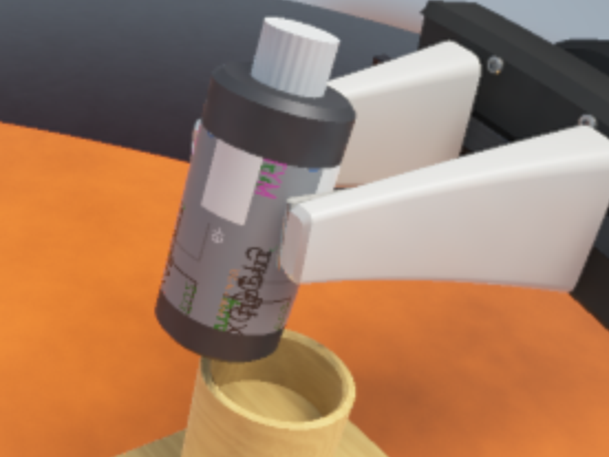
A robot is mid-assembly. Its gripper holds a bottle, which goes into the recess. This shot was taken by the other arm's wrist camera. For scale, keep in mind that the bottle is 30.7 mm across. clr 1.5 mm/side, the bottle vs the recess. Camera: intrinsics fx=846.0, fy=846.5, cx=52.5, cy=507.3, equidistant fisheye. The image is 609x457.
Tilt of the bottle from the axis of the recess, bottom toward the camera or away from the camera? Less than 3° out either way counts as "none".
Toward
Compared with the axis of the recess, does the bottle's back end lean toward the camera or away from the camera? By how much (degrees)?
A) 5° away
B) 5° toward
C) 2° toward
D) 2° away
A
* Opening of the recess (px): (278, 372)
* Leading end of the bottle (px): (215, 329)
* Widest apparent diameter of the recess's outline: 136 px
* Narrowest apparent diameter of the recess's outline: 82 px
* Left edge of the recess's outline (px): (212, 356)
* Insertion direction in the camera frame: [-0.03, 0.66, 0.75]
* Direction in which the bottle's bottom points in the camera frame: [-0.14, 0.69, 0.71]
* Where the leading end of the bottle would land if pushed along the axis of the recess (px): (209, 359)
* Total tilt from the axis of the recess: 7°
